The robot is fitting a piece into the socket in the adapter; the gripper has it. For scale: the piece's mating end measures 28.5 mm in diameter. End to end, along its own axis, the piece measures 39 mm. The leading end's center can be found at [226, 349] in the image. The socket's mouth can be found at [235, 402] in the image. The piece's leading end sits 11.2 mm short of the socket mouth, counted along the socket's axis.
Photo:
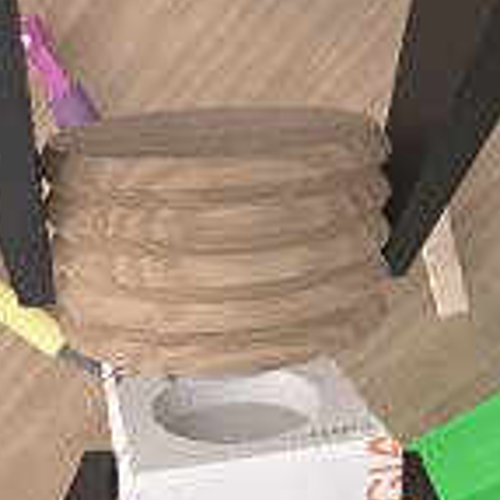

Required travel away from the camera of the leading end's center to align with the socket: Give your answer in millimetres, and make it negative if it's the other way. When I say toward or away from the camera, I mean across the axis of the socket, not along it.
+0.8
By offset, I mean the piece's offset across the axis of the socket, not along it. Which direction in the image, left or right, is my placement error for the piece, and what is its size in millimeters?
Left, 1.1 mm
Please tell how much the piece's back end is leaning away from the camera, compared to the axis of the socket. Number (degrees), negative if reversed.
0
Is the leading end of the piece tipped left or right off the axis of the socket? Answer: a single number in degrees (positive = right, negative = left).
0
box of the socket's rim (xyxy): [151, 367, 320, 443]
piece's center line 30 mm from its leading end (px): [215, 183]
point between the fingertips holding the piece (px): [216, 278]
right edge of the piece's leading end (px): [300, 345]
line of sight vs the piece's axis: 67°
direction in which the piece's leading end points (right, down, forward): [0.05, 0.89, 0.44]
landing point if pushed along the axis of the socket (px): [230, 404]
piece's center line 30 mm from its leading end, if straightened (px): [215, 183]
